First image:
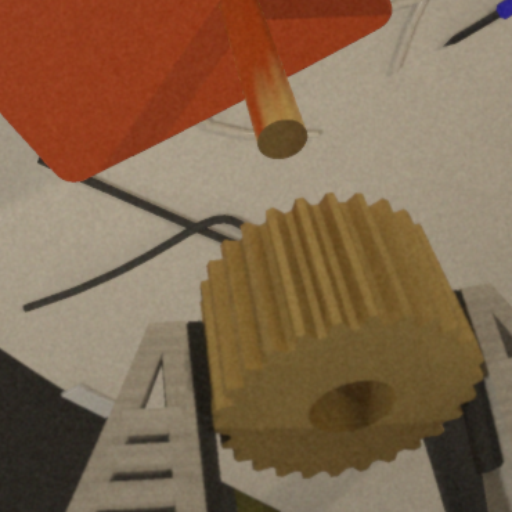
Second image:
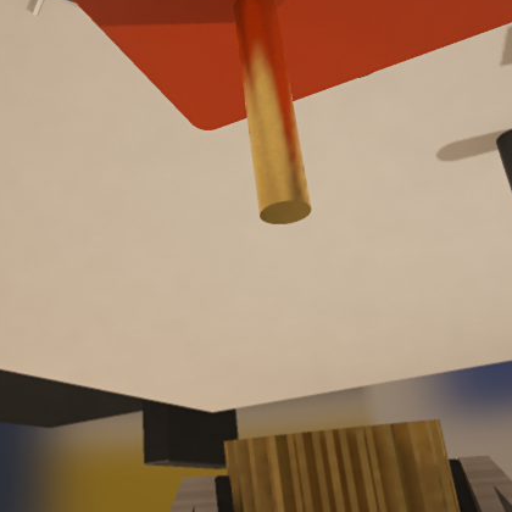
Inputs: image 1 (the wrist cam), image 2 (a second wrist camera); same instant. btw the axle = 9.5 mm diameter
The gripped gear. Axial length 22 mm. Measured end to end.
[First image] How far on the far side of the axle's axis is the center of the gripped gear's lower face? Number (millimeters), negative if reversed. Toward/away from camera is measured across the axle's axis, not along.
-4.4
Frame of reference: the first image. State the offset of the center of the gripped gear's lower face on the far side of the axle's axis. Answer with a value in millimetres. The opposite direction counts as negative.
-4.4
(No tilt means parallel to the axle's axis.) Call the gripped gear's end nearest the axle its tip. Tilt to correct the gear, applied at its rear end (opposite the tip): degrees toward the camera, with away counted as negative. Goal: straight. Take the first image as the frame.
-6°
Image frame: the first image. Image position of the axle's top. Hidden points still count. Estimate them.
(282, 139)
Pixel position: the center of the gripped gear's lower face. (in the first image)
(317, 285)
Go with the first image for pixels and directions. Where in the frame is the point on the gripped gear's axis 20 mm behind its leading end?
(348, 393)
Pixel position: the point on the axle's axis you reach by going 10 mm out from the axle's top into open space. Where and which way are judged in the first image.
(293, 175)
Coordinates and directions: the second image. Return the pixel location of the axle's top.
(285, 213)
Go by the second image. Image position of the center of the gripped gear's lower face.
(328, 431)
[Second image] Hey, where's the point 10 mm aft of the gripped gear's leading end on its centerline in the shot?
(339, 498)
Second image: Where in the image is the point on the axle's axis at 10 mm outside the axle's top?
(292, 263)
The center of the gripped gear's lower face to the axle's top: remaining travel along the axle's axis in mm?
38.0 mm
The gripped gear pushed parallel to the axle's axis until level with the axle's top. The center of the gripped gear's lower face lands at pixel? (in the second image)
(295, 221)
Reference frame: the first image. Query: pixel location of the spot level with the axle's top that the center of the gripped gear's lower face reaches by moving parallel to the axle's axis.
(270, 124)
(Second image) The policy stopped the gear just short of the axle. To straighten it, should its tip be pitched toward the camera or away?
Its tip should be pitched away from the camera.
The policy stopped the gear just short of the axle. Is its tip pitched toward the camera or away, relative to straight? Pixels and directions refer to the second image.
Its tip is pitched toward the camera.
